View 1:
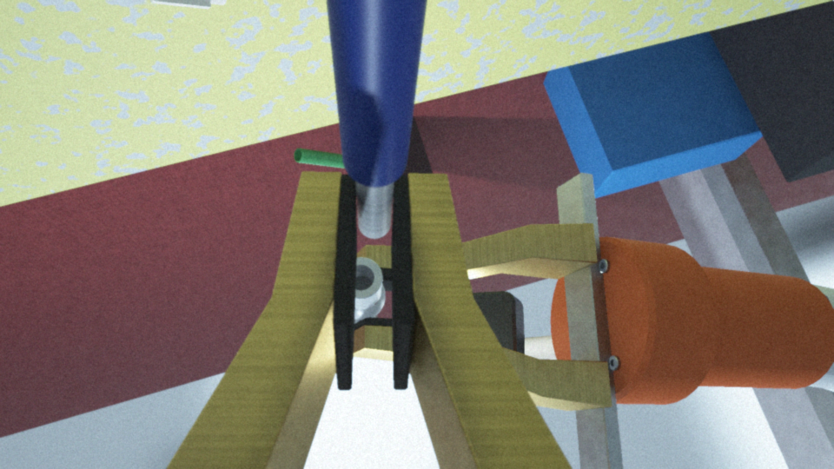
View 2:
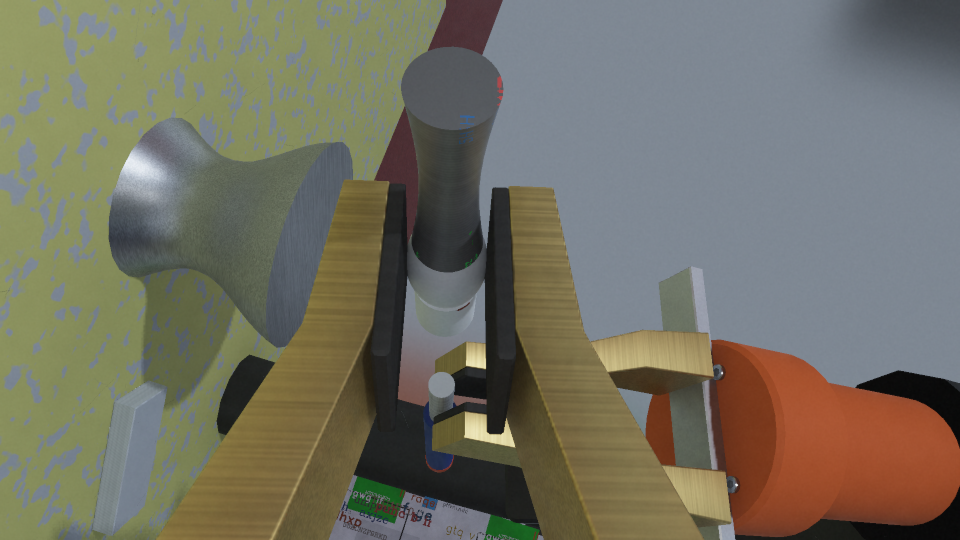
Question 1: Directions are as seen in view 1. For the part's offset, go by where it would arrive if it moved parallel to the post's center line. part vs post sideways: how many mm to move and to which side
3.4 mm, right
